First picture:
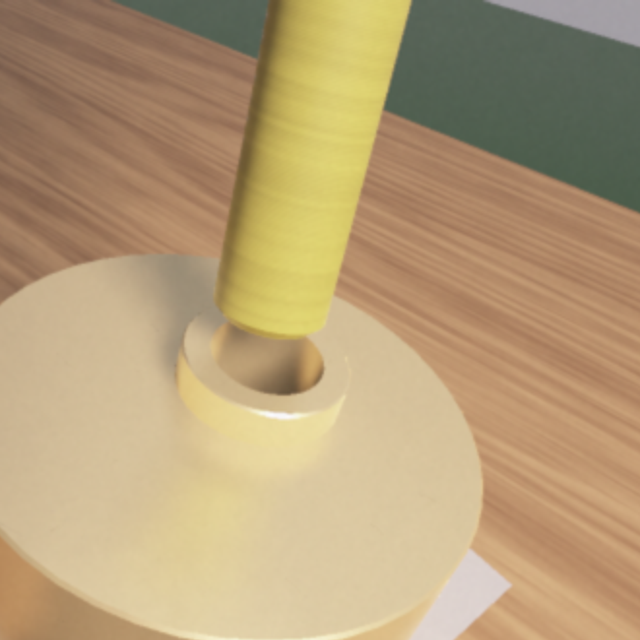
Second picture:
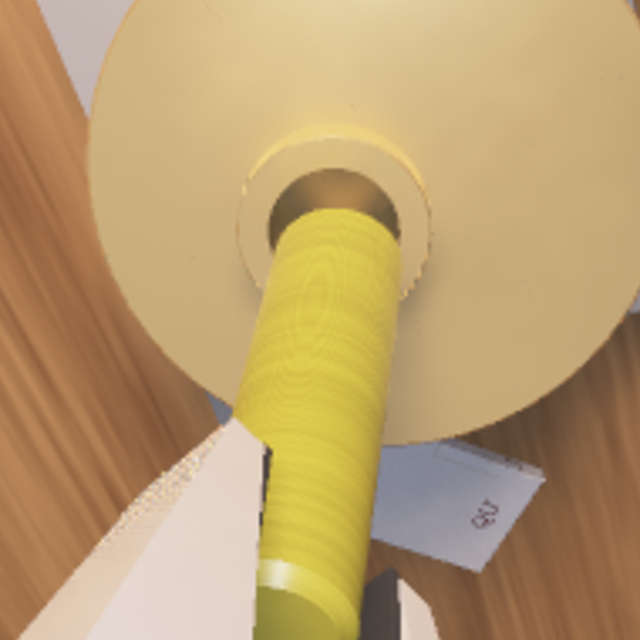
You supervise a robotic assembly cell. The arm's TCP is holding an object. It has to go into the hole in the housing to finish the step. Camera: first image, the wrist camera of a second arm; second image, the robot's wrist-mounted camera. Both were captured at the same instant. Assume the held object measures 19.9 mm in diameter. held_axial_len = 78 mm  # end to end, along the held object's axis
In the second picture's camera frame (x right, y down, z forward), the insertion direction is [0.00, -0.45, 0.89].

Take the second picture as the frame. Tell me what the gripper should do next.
Tilt the object's tail end 4° right and 13° to the near side, pivoting on its tip. Move the object 1.2 mm left and 1.7 mm to the near side. Then push it straight in.
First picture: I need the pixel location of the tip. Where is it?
x=267, y=318
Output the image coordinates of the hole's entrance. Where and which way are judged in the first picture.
x=268, y=354
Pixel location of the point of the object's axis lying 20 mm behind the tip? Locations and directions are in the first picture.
x=293, y=206
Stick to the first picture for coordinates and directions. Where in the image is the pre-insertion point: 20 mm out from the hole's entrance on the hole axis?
x=296, y=262
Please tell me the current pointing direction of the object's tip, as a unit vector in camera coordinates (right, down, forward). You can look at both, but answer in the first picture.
[-0.23, 0.82, 0.52]
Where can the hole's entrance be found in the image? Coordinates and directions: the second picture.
x=334, y=233
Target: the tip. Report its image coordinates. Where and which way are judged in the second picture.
x=340, y=258
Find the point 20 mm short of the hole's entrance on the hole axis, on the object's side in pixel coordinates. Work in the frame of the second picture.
x=330, y=276
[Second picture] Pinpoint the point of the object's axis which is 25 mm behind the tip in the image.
x=321, y=353
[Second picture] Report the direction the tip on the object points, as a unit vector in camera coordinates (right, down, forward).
[0.09, -0.63, 0.77]
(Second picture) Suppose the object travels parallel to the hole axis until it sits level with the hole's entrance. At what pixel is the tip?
x=341, y=244
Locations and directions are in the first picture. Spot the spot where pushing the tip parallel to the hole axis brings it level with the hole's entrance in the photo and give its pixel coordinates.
x=258, y=348
